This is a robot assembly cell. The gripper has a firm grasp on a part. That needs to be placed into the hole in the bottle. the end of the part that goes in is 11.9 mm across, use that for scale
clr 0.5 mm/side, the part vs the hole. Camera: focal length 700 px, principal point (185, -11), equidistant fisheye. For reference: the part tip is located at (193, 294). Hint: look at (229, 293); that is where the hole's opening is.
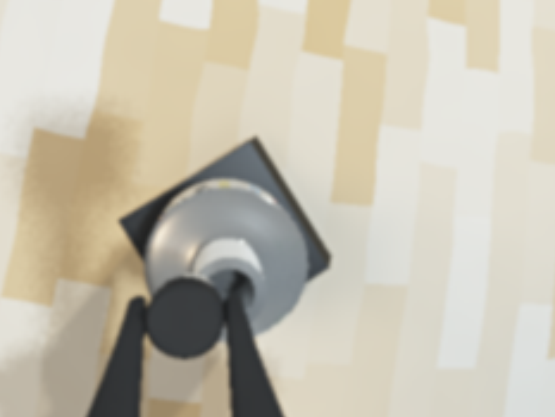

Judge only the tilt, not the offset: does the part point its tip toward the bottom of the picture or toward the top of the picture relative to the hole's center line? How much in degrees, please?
1.5° down

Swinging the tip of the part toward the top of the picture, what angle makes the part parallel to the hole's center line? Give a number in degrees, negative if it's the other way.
1.5

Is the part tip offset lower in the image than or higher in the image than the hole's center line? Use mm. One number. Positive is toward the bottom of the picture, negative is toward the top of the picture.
0.2

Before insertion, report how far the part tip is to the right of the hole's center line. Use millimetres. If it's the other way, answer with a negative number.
-8.9

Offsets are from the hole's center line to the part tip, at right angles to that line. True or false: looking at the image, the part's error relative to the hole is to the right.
False

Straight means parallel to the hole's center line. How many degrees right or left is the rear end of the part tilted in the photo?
2.5° left.

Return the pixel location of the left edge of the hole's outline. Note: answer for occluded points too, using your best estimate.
(203, 293)

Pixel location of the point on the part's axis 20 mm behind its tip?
(187, 312)

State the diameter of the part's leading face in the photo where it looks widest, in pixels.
44

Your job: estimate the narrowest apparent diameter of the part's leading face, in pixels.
41

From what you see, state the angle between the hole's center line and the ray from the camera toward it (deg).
13.0

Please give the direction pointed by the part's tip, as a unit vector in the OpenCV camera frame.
[0.08, 0.23, 0.97]

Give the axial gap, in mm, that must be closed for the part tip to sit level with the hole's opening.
Hard to tell from nearly end-on: roughly 0 to 15 mm. A side view would help.

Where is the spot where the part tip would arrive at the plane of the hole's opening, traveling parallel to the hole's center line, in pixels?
(193, 294)
